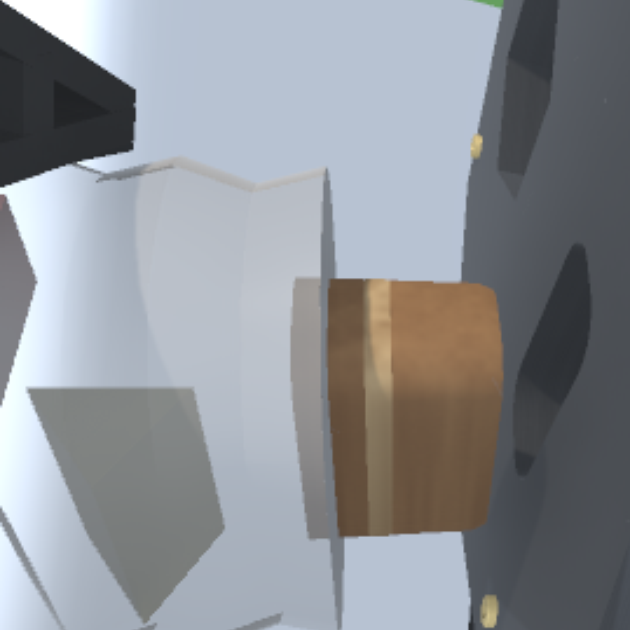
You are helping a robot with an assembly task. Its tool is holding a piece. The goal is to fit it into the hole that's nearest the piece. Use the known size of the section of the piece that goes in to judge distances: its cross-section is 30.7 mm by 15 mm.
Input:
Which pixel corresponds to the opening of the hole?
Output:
[547, 366]

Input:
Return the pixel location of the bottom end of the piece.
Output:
[488, 413]

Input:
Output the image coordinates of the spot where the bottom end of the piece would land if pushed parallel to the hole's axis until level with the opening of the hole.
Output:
[543, 418]

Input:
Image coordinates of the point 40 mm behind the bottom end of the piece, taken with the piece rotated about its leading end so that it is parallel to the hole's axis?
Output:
[47, 371]

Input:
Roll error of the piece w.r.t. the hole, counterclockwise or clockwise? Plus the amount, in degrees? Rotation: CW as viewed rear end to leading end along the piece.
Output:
Counterclockwise, 6 degrees

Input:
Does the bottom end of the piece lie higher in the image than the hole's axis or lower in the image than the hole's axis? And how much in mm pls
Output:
Lower, 5.9 mm

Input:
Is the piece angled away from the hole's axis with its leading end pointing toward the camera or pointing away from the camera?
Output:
Toward

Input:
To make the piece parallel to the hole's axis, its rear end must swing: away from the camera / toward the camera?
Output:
Toward

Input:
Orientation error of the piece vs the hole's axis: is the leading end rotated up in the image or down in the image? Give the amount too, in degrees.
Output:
Up, 7 degrees

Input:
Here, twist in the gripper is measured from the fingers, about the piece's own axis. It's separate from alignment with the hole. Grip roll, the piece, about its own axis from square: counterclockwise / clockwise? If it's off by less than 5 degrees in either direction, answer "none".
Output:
Clockwise

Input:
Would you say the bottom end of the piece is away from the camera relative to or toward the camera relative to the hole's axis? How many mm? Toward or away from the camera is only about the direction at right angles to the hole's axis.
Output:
Toward, 1.0 mm

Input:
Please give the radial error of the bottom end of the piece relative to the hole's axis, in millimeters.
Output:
6.0 mm
